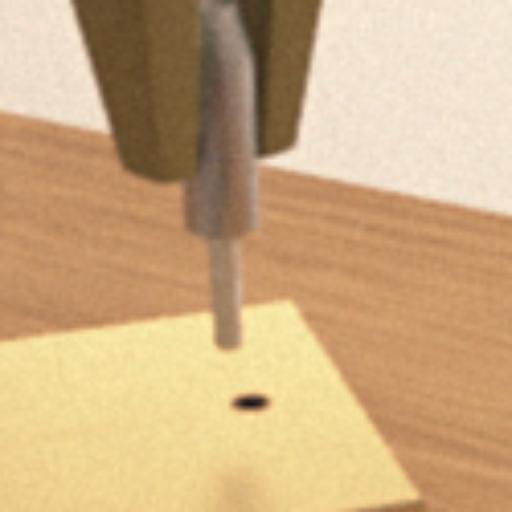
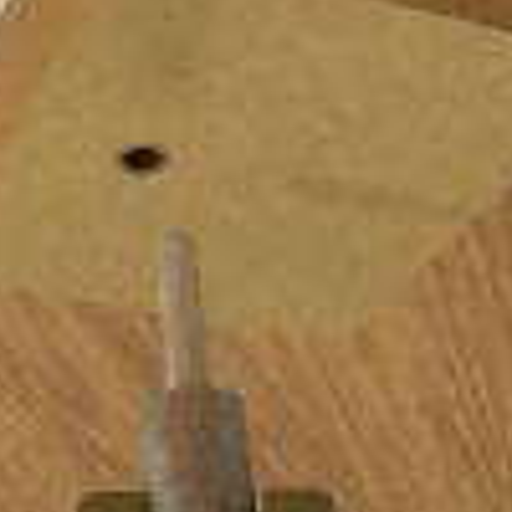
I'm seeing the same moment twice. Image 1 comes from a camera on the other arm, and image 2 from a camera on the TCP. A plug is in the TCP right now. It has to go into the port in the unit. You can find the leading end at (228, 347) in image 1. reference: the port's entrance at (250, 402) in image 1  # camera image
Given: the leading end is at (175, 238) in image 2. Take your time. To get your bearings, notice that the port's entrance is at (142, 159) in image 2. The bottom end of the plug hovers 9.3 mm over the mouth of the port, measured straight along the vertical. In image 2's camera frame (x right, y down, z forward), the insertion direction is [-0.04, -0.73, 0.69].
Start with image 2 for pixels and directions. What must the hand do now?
Swing the plug's back end 2° to the left and 3° further from the camera, pivoting on its leading end. Shift the plug 3.0 mm to the left. Then slide it straight in.
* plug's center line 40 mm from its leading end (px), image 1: (211, 51)
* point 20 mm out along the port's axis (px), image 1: (243, 266)
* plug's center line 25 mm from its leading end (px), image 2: (198, 490)
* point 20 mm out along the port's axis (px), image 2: (148, 341)
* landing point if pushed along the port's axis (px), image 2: (171, 159)
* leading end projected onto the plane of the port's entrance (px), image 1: (232, 409)
